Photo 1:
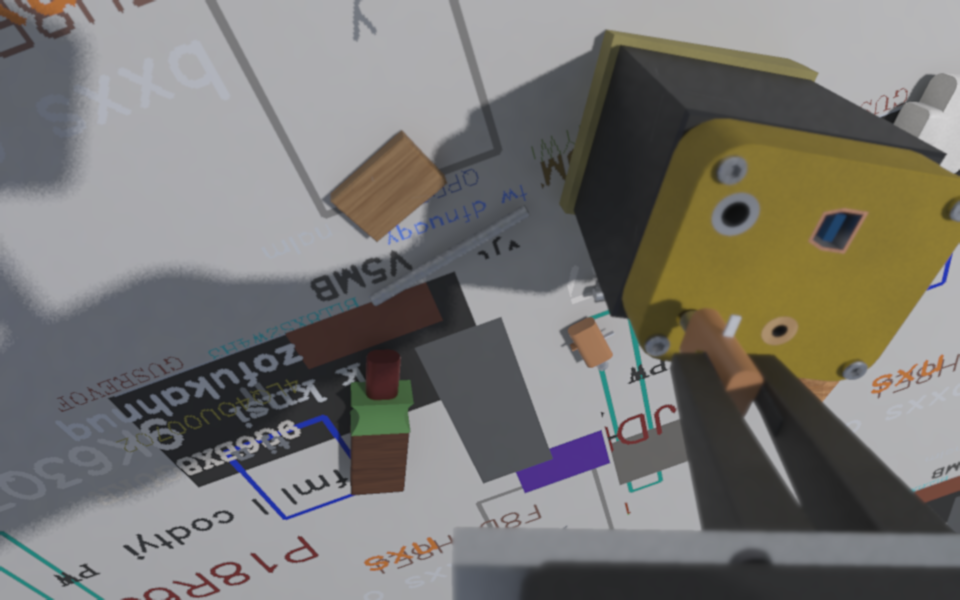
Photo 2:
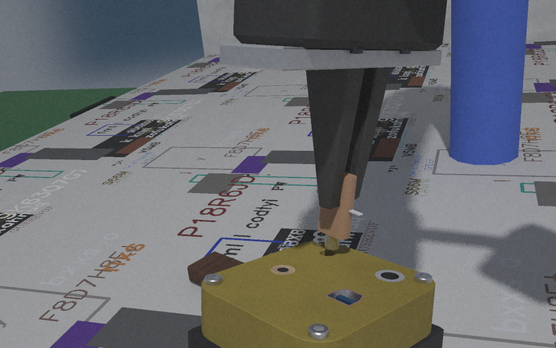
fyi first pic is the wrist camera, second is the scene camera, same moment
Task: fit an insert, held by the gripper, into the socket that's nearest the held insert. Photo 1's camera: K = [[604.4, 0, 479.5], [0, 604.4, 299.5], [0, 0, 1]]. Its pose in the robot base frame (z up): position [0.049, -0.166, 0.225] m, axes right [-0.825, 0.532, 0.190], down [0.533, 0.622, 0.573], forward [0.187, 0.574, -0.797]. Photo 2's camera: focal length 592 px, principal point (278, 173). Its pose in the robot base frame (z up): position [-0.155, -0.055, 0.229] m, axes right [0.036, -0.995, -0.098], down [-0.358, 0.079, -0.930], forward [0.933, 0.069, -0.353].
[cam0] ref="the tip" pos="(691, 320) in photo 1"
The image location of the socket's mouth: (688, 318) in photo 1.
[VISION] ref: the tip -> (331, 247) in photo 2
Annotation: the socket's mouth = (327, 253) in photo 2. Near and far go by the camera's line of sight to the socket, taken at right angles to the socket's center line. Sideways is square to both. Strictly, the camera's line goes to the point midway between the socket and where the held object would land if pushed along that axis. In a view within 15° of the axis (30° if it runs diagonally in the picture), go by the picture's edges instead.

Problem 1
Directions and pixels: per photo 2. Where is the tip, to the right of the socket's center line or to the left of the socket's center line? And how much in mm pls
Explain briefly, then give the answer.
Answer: Tip at (331, 247), socket at (327, 253)
Gap along the axis ≈ 2.4 mm
Pushed straight in, it lands at (331, 253)
Its miss has a component of 4.0 px to the right
Scale that way ≈ 2.75 px/mm
Offset = 4.0 / 2.75 = 1.5 mm
Answer: 1.5 mm right
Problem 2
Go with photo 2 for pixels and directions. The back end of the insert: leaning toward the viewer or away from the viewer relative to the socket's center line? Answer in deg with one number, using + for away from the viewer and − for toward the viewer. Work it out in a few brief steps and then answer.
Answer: If it were straight, the insert would be seen about 69° from end-on
It's seen about 67° from end-on
Its back end leans 69 - 67 = 2° toward the viewer, so its tip points away from the viewer
Answer: -2
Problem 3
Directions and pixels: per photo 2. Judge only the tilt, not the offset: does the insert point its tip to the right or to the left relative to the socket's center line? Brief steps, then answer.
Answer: Tip at (331, 247)
10 mm back along its center line: (334, 221)
If it were straight, that would be at (332, 221)
The difference has a component of 1.9 px to the right
At about 2.79 px/mm, that's 1.9 / 2.79 = 0.7 mm
Its back end leans asin(0.7 / 10) = 4° that way, so its tip points to the left
Answer: left
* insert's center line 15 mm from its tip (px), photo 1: (714, 357)
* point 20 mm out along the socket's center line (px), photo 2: (329, 200)
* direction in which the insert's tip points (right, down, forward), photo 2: [-0.09, 0.96, 0.28]
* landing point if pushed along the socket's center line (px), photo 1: (687, 314)
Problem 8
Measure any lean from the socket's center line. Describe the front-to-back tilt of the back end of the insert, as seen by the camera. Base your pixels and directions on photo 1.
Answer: Leaning toward the camera
